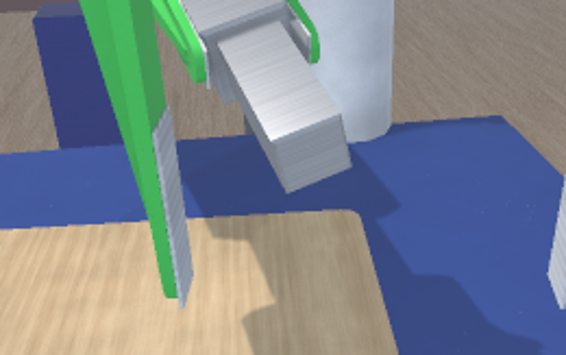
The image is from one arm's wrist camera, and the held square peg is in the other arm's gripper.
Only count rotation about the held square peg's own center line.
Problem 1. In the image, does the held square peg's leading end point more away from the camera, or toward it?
Toward
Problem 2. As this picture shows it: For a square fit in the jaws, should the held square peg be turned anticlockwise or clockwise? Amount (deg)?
Clockwise, 13 degrees
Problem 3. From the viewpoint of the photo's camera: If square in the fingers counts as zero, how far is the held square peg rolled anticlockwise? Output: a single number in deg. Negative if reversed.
13
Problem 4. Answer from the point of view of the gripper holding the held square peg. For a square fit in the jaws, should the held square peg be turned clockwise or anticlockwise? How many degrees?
Anticlockwise, 13 degrees
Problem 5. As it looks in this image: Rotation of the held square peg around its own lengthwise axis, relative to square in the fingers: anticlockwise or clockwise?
Anticlockwise
